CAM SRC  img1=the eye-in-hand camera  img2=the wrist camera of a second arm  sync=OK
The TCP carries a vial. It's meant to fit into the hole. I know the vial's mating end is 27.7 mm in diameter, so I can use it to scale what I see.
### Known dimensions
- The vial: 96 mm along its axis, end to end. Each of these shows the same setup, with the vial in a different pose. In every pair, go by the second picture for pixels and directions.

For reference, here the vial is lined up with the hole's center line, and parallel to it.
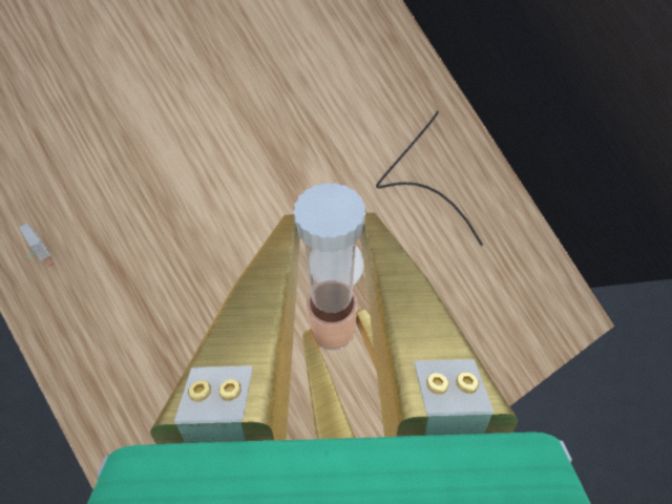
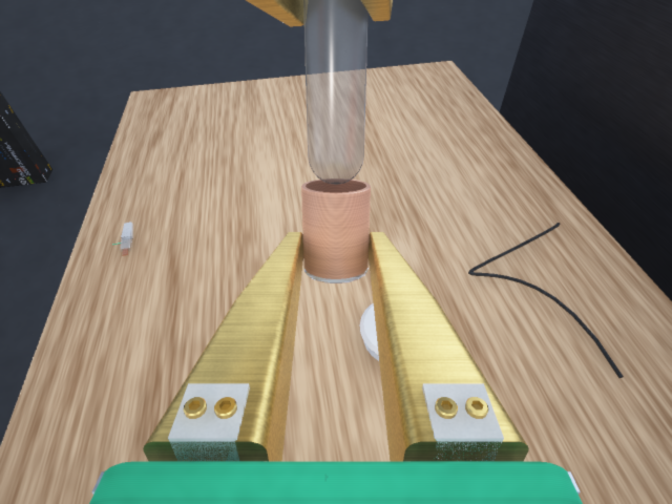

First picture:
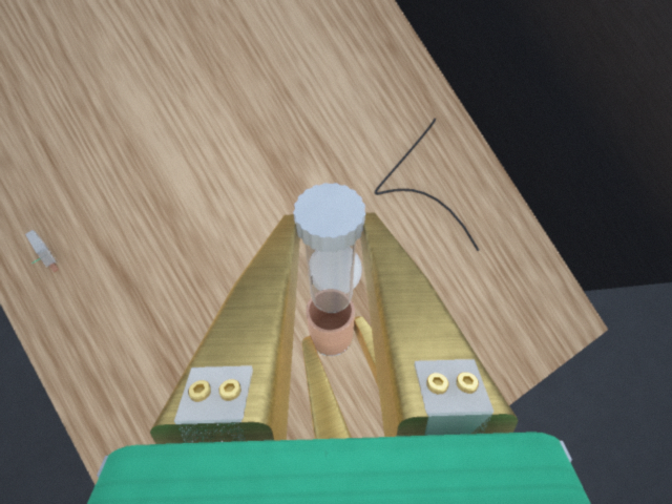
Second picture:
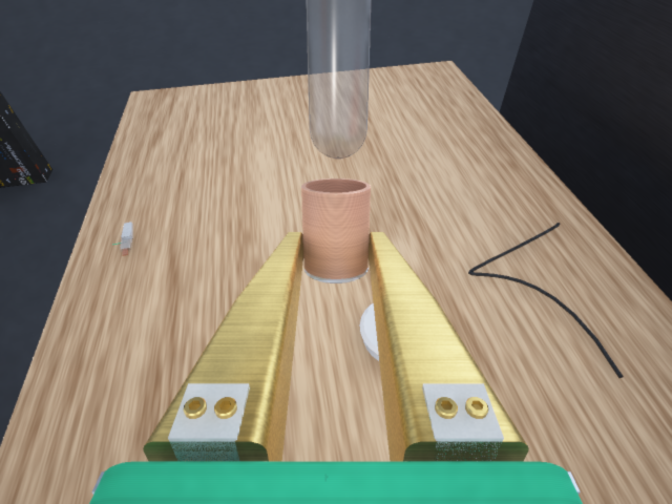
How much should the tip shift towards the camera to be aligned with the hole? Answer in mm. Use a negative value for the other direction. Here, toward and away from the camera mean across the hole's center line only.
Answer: -1
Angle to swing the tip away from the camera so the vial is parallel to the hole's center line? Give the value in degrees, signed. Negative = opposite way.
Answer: 0
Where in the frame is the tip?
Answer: (338, 158)
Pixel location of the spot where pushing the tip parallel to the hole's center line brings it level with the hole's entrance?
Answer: (338, 185)

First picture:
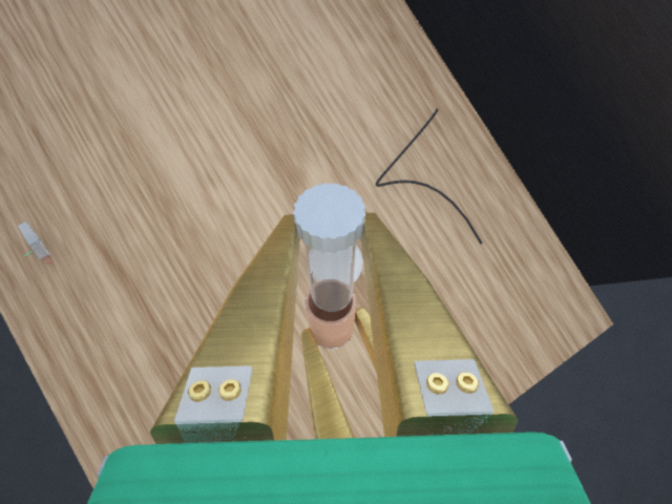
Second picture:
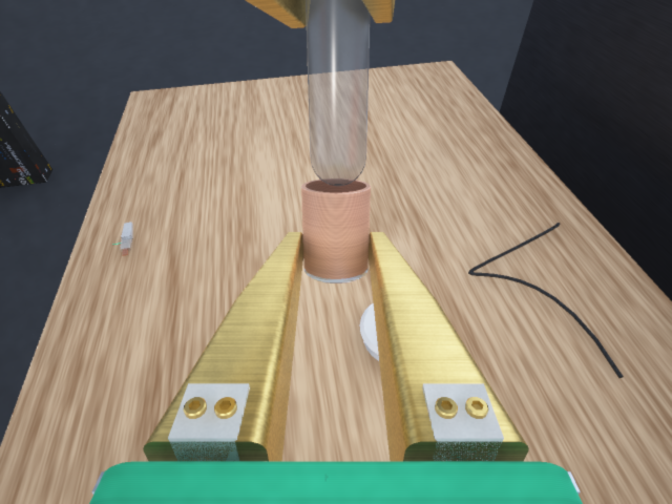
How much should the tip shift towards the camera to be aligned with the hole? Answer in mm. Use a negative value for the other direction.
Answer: 0
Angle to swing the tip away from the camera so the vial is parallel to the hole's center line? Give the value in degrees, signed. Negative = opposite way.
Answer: 0
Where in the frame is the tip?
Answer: (338, 185)
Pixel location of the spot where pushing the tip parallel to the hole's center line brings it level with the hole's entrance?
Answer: (338, 185)

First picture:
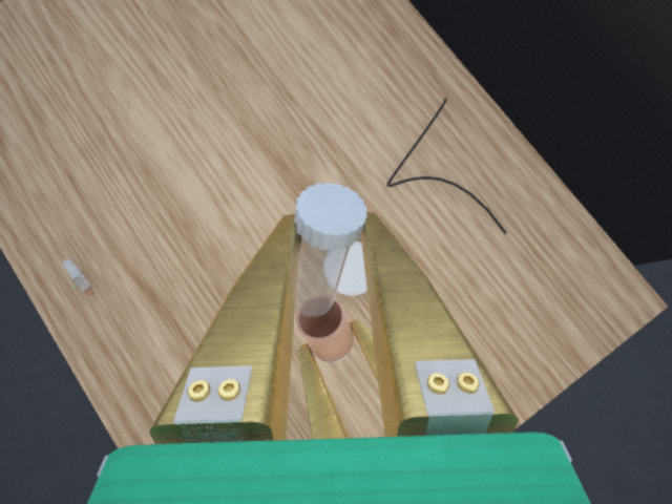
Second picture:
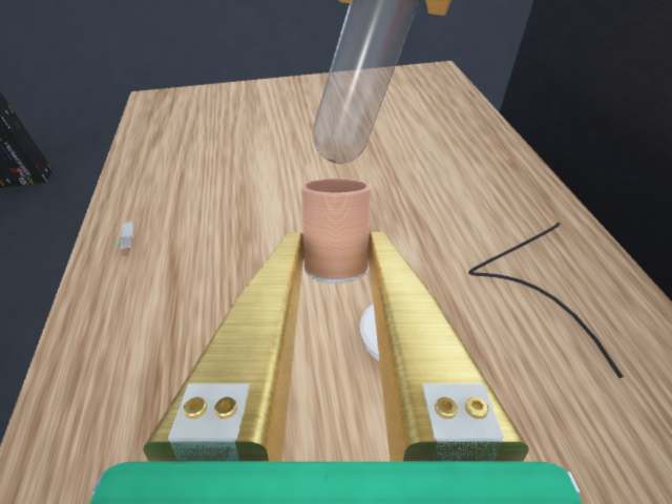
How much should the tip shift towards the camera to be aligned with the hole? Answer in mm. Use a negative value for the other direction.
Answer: 5
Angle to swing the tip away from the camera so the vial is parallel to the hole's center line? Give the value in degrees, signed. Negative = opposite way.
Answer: -4
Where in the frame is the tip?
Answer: (331, 161)
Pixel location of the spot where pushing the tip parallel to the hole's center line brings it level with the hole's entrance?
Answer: (331, 183)

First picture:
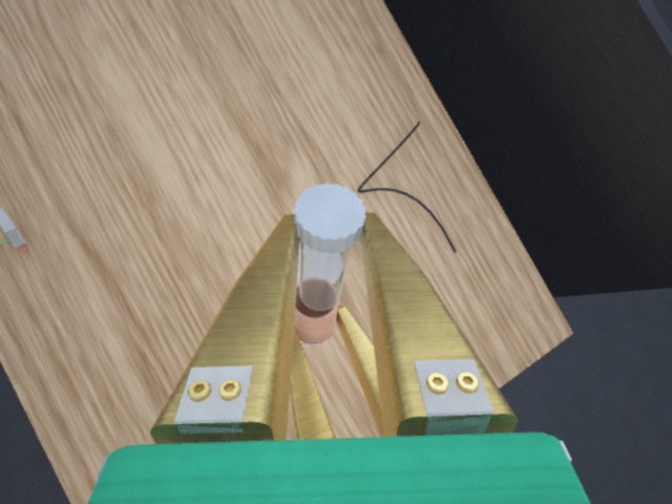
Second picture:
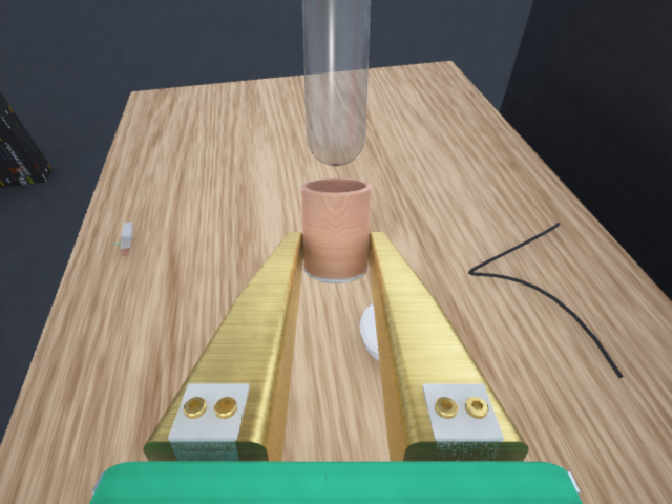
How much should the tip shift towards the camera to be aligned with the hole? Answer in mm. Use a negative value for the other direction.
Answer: -7
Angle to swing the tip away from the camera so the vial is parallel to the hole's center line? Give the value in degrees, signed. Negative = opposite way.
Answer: -2
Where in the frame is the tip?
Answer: (335, 165)
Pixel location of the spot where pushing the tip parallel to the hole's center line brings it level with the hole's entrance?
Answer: (335, 188)
